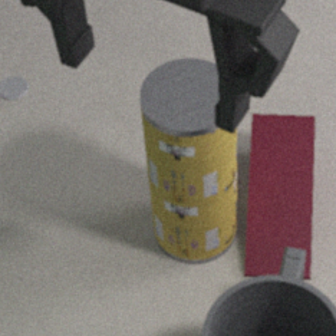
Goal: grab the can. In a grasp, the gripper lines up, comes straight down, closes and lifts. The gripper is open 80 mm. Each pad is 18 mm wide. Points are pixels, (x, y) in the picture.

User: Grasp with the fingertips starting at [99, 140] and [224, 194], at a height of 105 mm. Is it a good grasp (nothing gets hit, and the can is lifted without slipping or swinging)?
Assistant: No
